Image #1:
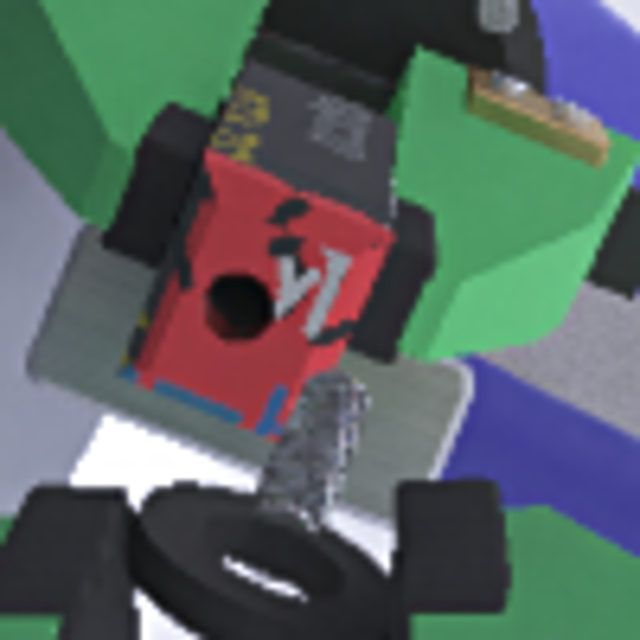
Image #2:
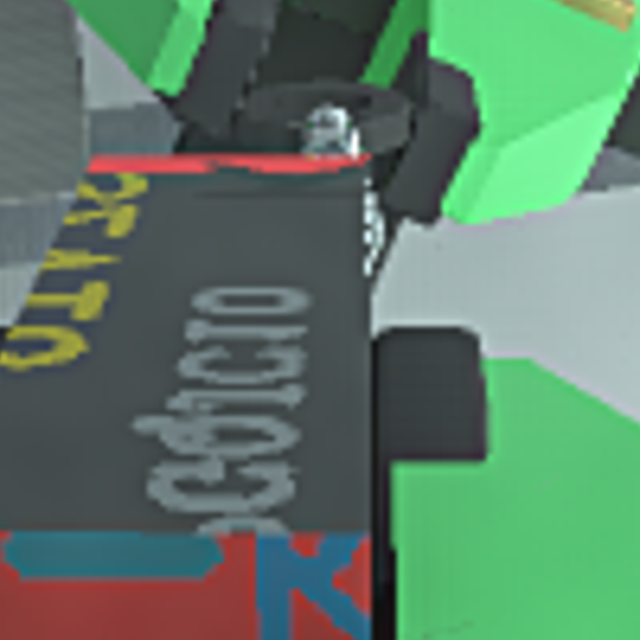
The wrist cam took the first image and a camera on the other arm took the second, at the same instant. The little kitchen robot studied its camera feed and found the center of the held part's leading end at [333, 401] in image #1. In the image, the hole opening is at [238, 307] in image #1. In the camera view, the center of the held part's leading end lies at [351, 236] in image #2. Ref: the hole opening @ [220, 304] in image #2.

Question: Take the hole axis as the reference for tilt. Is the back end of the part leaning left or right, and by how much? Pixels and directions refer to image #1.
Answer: Left, 4.7°
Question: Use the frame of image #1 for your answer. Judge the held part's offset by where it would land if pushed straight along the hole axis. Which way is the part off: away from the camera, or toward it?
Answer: toward
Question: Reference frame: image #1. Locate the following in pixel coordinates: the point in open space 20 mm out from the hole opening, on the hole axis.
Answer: [217, 379]
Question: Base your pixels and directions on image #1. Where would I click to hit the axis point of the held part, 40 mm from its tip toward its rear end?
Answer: [248, 616]
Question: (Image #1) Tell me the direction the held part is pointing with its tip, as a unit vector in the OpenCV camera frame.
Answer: [0.13, -0.30, 0.94]
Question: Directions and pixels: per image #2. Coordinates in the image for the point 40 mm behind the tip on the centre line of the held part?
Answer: [320, 102]
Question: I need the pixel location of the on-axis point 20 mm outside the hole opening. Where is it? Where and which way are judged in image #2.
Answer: [240, 213]
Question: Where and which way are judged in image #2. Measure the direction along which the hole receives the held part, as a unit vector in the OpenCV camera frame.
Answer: [-0.04, 0.33, -0.94]
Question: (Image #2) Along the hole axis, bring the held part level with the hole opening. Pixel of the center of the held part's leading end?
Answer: [346, 353]
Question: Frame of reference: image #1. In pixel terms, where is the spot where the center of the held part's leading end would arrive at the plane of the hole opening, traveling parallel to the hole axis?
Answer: [342, 309]
